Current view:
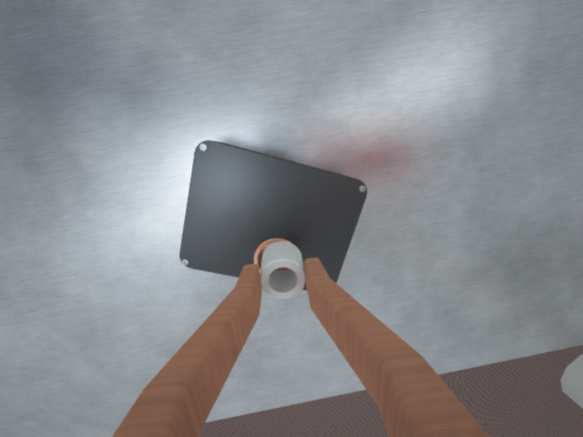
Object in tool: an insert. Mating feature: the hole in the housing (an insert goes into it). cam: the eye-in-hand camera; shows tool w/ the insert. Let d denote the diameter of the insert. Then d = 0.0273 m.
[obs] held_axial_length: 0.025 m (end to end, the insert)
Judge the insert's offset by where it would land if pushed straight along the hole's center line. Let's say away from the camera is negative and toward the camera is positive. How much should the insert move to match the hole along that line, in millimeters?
-6.0 mm
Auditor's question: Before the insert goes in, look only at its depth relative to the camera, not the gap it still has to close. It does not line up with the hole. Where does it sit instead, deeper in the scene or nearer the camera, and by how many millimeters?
Nearer the camera, 6.0 mm
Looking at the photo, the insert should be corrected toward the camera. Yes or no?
No
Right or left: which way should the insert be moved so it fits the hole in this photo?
left
